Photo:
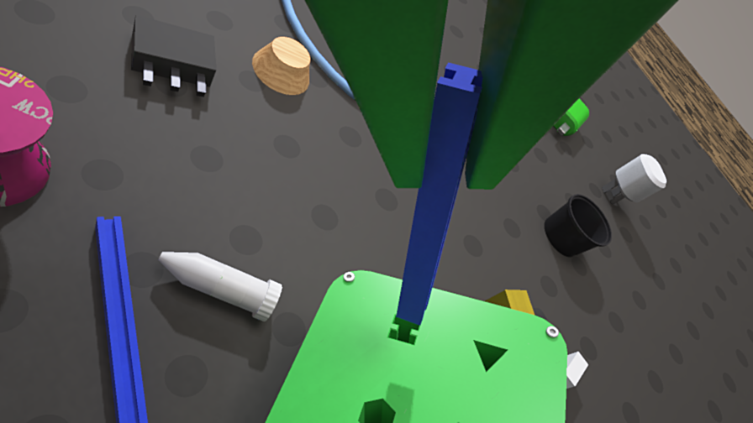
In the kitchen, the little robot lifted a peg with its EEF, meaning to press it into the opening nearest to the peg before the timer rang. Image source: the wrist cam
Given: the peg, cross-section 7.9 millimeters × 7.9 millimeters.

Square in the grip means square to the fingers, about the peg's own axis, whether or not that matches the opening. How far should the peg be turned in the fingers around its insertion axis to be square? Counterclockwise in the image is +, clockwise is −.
19.4°
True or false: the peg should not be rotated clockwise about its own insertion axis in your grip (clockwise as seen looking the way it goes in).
True
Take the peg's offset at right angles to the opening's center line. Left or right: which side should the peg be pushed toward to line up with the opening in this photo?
left
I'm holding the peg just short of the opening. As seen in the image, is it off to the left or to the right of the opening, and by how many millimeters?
To the right, 2 mm
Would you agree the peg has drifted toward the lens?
Yes
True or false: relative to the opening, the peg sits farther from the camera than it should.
False
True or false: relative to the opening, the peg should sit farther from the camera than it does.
True
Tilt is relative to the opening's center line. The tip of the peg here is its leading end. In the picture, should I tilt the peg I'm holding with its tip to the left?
No
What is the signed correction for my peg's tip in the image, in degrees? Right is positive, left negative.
2.6°
